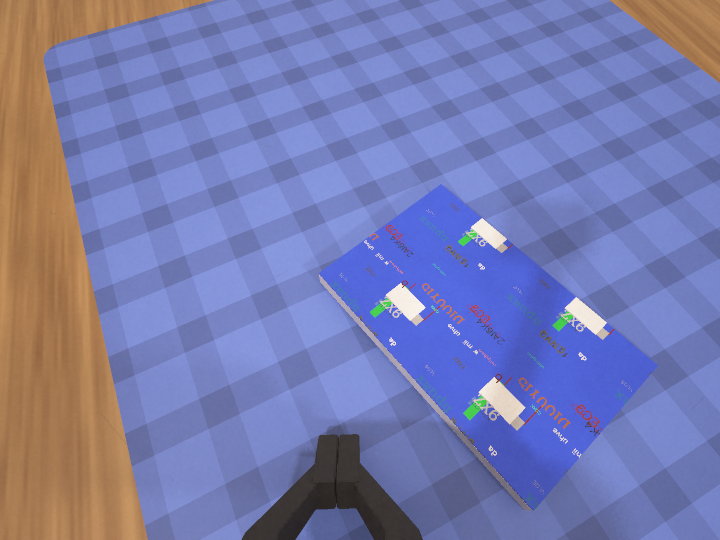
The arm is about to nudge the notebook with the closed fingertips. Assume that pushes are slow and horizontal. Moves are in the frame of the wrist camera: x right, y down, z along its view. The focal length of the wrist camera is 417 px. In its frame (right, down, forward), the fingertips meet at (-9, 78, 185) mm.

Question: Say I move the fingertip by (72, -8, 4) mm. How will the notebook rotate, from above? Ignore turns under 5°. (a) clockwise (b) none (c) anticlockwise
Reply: c
